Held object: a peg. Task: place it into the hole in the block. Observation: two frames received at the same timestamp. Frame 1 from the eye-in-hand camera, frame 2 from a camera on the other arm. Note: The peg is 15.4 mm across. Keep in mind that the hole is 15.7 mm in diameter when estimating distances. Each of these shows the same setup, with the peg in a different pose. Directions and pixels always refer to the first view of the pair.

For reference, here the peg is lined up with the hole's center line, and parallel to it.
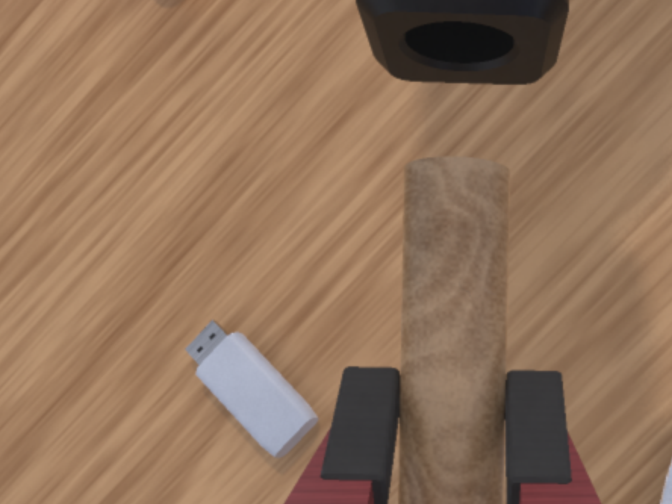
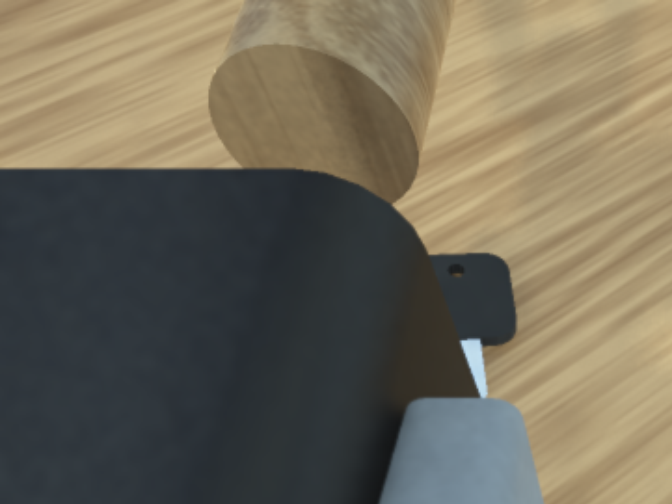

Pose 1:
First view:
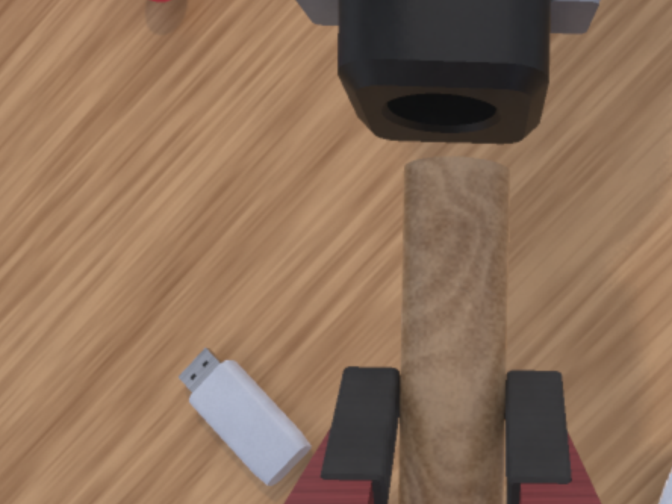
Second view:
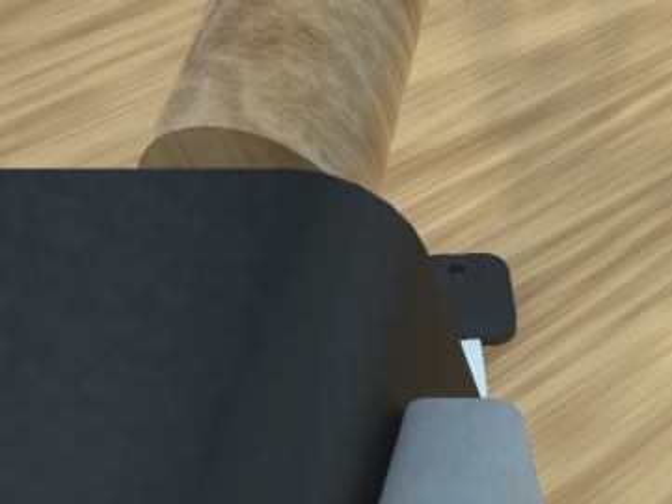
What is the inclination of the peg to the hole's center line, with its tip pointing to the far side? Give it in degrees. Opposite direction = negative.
0
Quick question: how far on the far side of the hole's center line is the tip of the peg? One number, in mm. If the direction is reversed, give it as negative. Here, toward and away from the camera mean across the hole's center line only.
-0.5
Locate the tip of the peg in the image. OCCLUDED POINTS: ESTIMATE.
x=457, y=171

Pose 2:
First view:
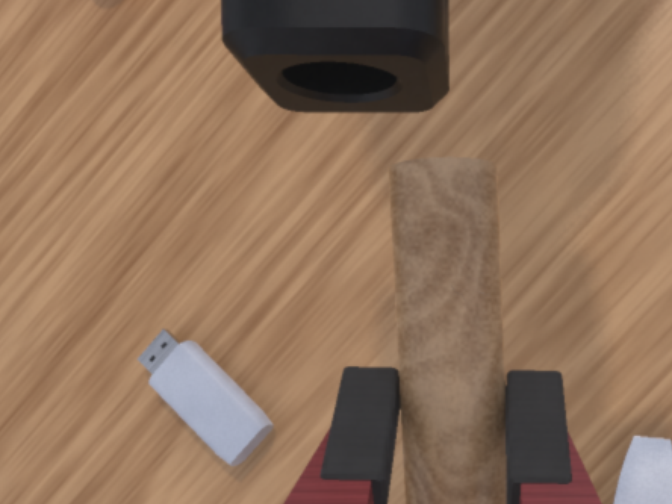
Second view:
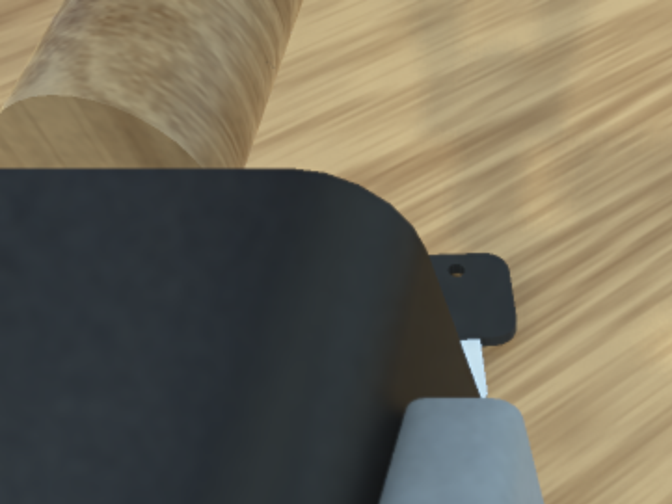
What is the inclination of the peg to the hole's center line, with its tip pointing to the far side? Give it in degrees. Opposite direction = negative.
-2
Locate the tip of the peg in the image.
x=442, y=167

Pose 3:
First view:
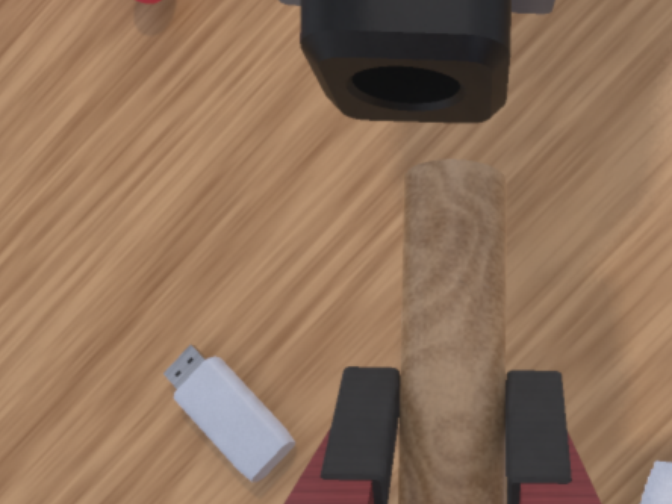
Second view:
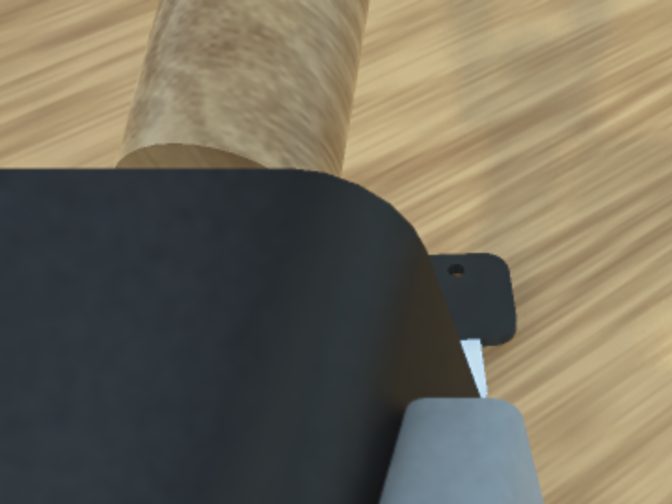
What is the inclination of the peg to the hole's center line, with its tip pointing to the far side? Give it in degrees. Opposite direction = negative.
8
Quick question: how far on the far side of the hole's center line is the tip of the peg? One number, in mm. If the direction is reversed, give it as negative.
2.7
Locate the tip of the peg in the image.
x=455, y=180

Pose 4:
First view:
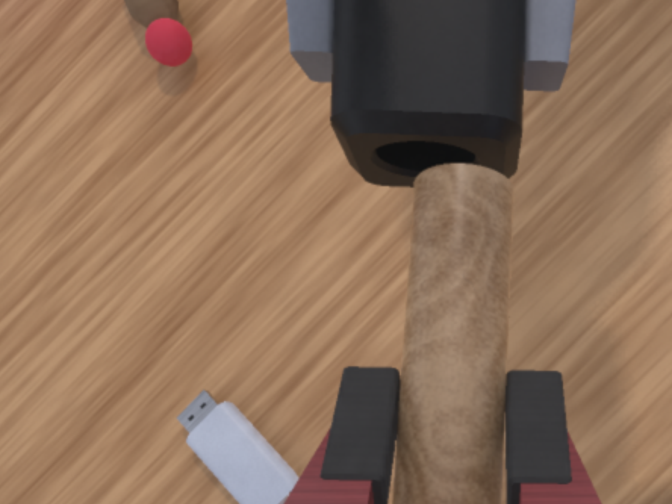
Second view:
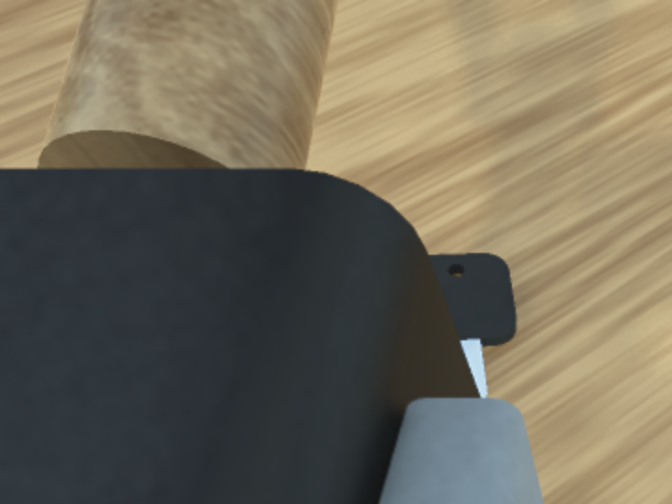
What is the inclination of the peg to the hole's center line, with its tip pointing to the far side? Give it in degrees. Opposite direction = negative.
10
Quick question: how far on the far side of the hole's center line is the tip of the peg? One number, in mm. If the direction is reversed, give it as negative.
-3.8
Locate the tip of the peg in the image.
x=464, y=188
